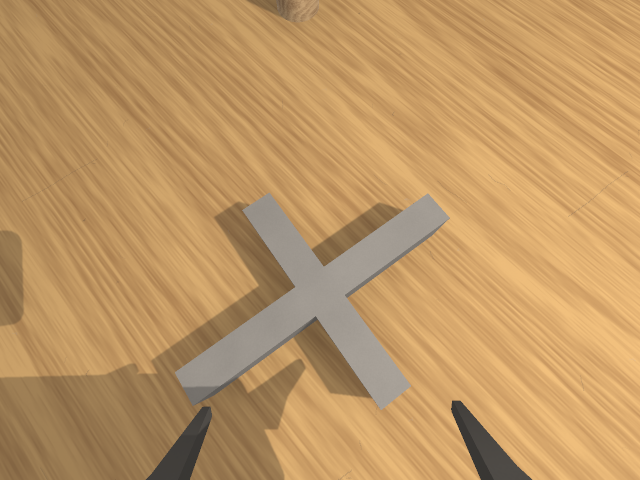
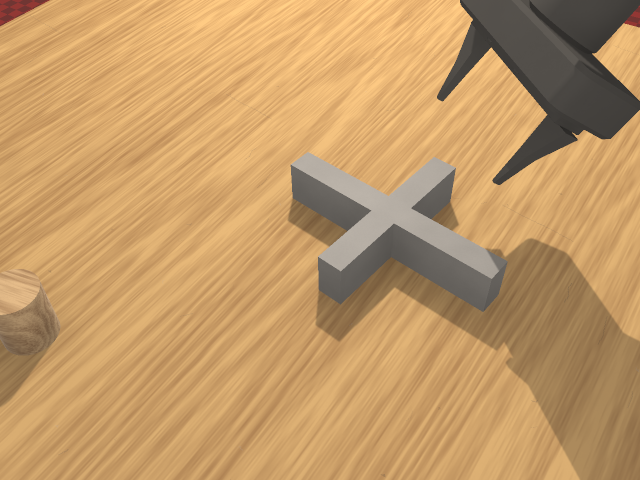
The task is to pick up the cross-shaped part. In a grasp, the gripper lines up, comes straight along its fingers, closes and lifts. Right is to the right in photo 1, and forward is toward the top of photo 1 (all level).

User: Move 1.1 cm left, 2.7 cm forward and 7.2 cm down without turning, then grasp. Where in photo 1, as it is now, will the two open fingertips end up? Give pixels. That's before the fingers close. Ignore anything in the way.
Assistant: [238, 335] and [384, 331]

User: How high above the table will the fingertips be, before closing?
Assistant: 0.8 cm

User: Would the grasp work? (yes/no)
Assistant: no

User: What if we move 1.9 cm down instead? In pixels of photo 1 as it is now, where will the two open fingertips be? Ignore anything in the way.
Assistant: [226, 401] and [435, 396]

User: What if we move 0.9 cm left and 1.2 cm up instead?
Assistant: [172, 417] and [436, 410]

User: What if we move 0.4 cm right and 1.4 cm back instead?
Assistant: [219, 454] and [467, 448]
